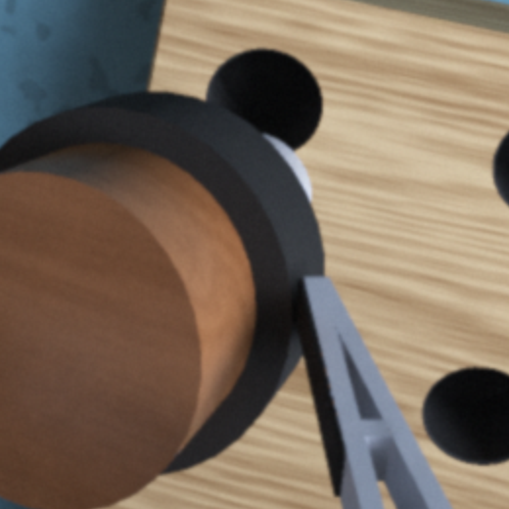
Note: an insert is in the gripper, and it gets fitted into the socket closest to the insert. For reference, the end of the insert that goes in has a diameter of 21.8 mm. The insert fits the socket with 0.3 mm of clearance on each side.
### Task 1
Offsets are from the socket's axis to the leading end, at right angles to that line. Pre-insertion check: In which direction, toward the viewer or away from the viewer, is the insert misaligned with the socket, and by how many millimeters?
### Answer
Away from the viewer, 5 mm
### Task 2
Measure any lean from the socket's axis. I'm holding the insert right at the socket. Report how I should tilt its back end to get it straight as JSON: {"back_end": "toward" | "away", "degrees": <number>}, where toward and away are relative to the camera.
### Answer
{"back_end": "away", "degrees": 11}
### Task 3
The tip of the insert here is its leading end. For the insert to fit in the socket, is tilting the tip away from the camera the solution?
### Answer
No
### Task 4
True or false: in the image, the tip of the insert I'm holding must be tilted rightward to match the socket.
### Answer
False
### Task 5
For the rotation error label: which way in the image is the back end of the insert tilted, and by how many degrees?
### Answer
Left, 14°
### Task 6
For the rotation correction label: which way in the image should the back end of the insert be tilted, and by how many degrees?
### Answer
Right, 14°
